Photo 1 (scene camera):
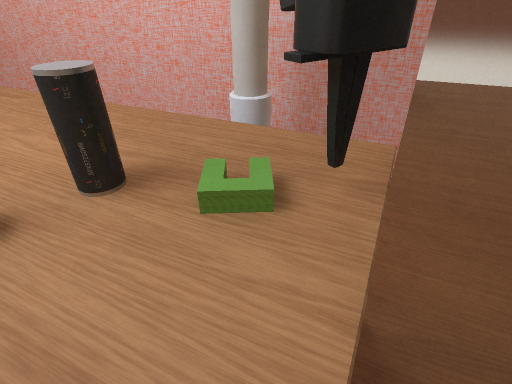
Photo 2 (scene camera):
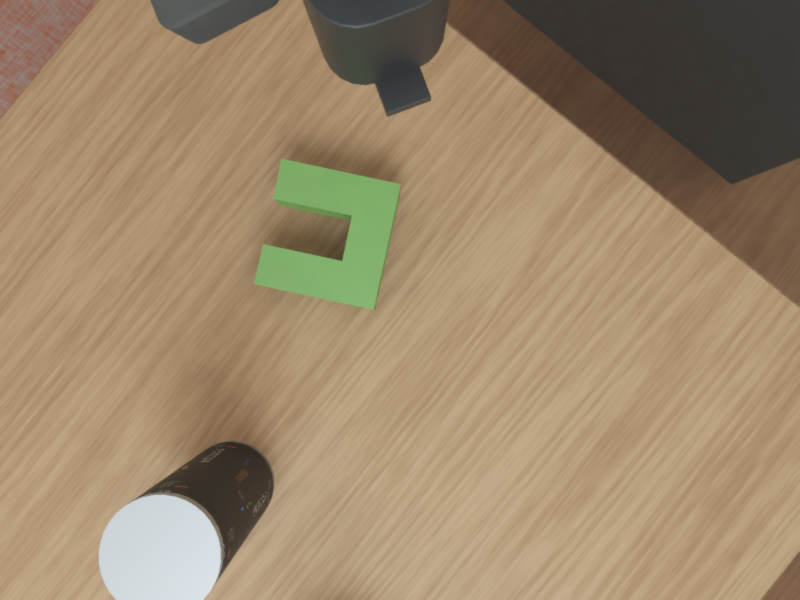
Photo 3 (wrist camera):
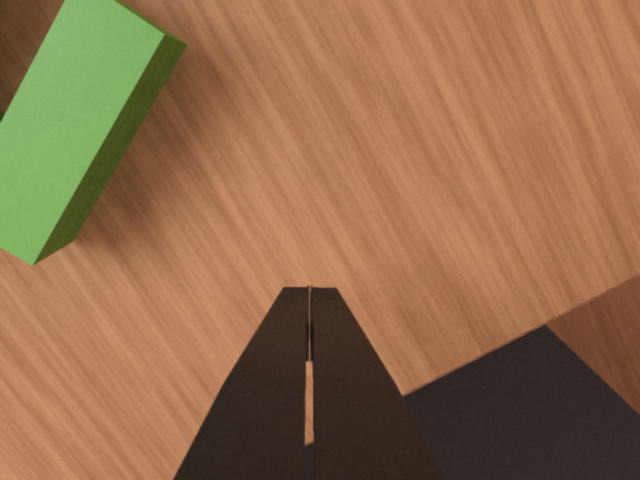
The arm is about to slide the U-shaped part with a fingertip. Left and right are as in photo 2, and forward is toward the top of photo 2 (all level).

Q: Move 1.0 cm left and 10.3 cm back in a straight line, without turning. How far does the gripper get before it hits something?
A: All the way
